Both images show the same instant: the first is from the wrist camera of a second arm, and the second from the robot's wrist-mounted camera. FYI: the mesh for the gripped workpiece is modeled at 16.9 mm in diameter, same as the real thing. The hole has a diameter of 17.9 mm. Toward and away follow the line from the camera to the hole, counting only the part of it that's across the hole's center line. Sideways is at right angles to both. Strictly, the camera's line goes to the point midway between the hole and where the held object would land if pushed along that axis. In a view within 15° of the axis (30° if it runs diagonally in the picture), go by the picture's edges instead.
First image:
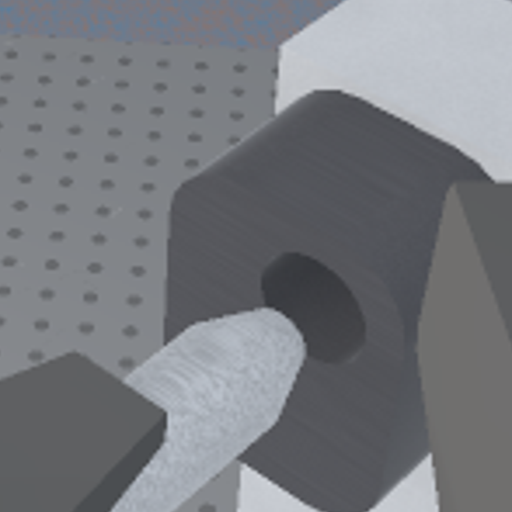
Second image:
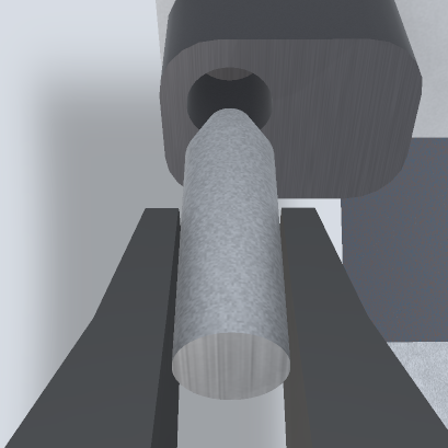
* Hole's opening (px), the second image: (229, 105)
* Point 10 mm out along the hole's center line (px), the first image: (266, 347)
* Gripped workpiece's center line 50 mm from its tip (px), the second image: (230, 327)
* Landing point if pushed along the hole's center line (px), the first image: (312, 308)
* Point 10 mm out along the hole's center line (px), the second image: (229, 134)
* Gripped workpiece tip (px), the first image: (278, 337)
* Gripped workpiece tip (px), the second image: (229, 127)
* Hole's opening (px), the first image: (312, 309)
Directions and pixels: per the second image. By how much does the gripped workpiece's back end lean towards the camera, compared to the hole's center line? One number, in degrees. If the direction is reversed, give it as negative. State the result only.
0
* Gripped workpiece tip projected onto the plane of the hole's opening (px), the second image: (229, 105)
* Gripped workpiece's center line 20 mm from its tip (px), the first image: (180, 417)
